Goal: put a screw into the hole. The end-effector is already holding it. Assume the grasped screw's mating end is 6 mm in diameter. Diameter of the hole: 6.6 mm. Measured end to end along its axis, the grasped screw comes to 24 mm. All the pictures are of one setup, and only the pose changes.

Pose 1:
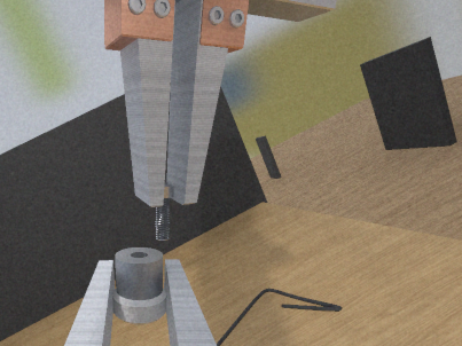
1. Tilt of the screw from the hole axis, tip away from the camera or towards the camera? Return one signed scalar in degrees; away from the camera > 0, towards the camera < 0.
0
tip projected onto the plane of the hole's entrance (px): (162, 241)

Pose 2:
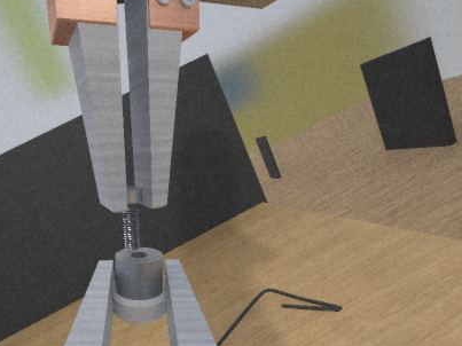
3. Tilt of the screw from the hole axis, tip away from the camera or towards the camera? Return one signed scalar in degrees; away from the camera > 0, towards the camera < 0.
+1
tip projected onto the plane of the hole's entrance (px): (132, 252)

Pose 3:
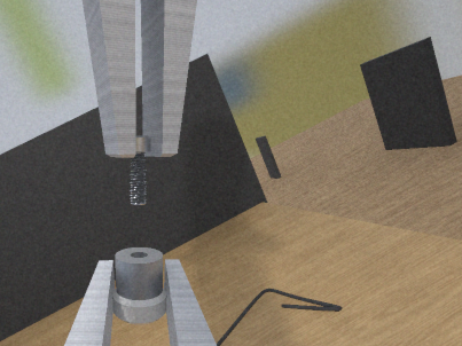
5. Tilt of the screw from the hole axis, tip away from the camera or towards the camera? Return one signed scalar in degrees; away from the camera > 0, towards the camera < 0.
0
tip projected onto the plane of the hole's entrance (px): (139, 254)

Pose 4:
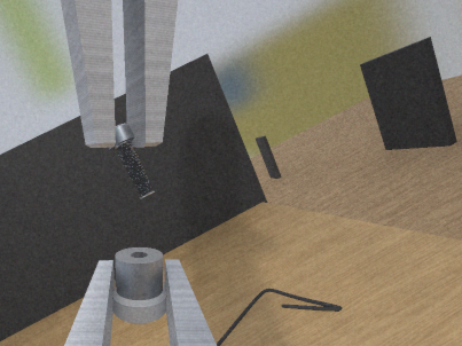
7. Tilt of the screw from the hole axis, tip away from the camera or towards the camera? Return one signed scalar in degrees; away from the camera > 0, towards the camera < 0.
-8
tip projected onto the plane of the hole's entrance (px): (147, 264)

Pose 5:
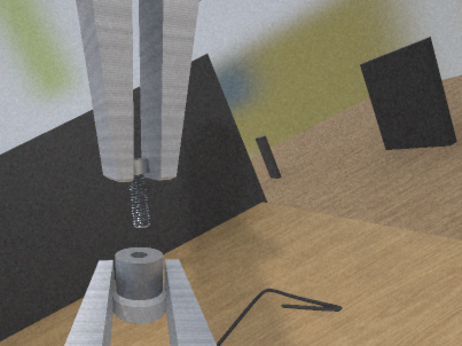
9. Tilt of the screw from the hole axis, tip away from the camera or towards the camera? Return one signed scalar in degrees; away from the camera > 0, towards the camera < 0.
-2
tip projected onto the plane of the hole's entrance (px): (142, 258)

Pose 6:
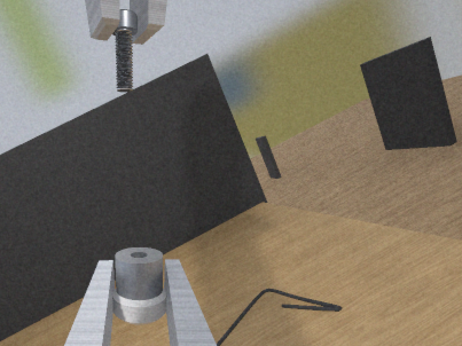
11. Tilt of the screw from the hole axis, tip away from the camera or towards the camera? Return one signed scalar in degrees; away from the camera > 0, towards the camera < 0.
0
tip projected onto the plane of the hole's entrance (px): (128, 251)
